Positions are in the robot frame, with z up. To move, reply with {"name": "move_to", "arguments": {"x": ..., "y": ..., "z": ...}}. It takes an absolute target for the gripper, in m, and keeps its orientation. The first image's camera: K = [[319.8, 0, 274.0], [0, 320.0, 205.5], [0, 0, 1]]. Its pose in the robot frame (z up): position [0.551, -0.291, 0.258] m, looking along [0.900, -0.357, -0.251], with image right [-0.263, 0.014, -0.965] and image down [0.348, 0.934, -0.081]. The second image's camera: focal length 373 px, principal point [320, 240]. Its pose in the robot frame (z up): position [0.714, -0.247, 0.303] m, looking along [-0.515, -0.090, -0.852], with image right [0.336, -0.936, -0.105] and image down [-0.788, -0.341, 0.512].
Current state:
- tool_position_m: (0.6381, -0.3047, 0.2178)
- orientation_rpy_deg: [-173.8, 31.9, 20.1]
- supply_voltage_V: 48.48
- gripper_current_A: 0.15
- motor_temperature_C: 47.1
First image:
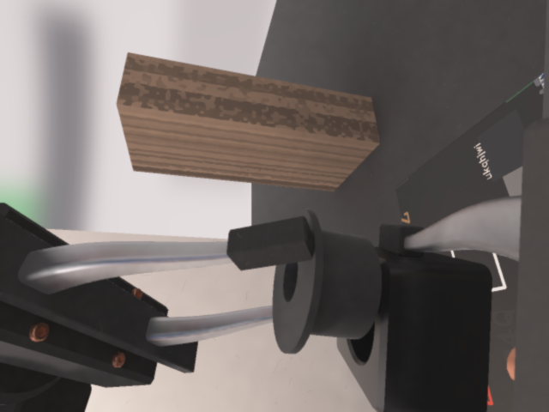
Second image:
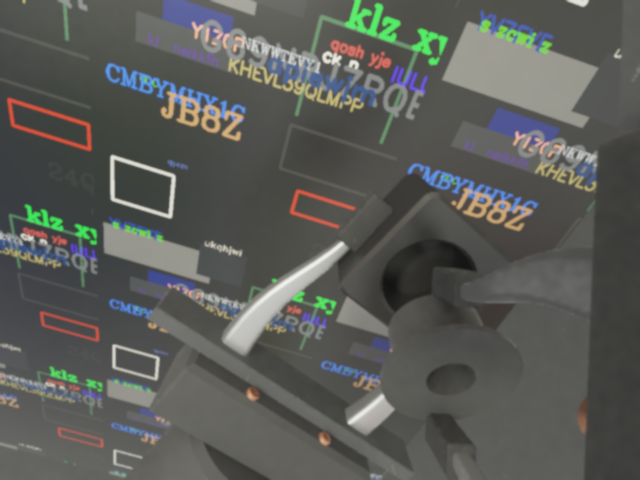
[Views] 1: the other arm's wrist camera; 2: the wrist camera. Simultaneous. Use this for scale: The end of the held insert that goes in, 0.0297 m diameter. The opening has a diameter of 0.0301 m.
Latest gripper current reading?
0.15 A

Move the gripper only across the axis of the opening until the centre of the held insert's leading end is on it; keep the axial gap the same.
{"name": "move_to", "arguments": {"x": 0.6506, "y": -0.2981, "z": 0.2157}}

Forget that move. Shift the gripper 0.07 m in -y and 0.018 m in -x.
{"name": "move_to", "arguments": {"x": 0.6201, "y": -0.3747, "z": 0.2178}}
